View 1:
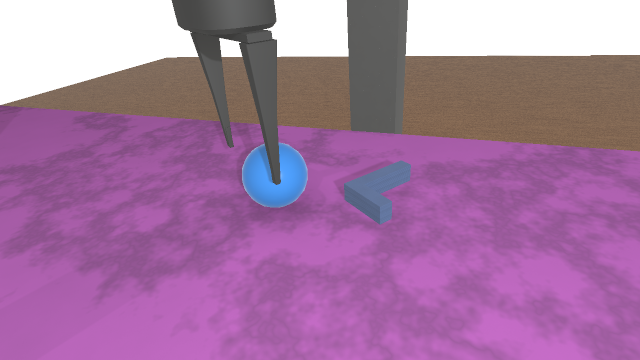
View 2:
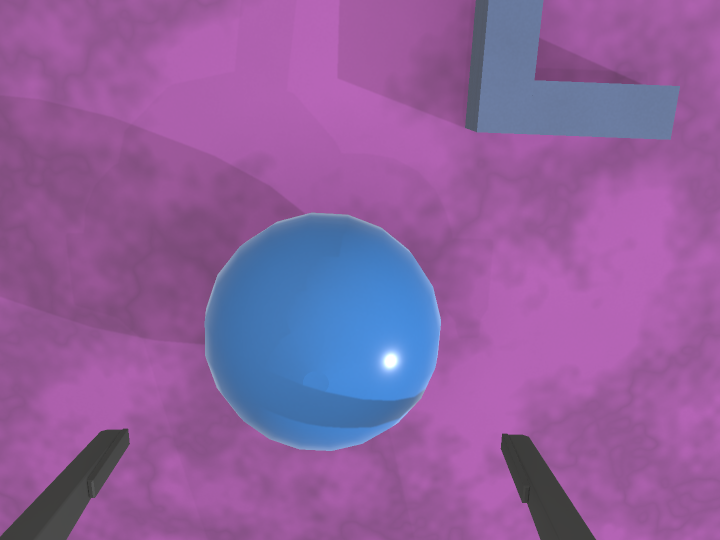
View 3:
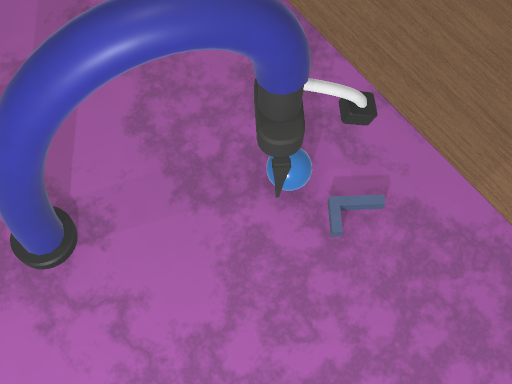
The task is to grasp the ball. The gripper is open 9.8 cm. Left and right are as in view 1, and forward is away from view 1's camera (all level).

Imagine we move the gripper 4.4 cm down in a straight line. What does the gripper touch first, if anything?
Nothing
